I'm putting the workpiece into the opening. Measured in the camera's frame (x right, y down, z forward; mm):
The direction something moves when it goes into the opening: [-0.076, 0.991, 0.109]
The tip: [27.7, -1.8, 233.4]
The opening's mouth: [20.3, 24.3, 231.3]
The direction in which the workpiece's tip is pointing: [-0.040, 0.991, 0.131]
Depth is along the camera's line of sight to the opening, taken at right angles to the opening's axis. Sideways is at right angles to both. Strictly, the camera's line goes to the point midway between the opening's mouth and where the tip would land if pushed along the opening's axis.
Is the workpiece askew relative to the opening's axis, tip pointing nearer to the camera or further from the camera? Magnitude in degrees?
Further, 2 deg
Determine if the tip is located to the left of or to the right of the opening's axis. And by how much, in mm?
Right, 5 mm
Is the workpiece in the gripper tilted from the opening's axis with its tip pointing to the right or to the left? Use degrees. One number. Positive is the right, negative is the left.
+2
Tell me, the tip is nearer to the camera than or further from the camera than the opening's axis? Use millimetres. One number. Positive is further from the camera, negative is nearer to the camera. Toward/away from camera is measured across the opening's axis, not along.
+6
